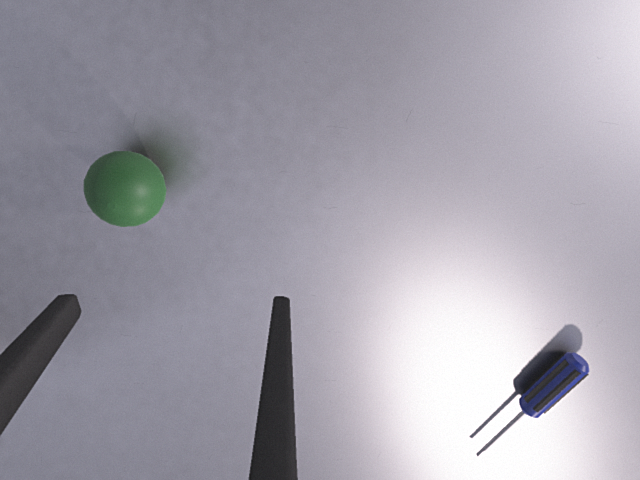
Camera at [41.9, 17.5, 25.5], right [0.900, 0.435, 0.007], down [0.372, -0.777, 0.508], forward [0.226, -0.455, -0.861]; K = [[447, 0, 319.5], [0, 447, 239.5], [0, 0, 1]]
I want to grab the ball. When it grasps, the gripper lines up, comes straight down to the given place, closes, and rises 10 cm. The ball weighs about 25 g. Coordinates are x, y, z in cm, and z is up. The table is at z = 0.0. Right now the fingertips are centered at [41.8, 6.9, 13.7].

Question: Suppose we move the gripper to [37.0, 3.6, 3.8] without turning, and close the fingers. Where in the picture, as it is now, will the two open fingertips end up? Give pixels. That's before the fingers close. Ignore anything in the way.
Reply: [59, 199] and [181, 201]

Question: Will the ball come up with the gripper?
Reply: No
